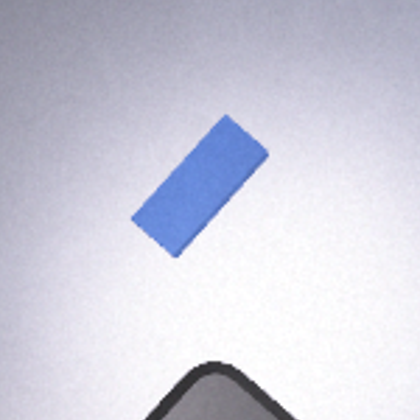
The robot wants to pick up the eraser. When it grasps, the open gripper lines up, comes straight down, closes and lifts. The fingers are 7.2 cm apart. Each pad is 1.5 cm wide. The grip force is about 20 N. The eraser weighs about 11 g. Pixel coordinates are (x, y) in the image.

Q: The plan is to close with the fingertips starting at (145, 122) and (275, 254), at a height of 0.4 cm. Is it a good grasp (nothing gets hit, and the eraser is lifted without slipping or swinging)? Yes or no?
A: Yes
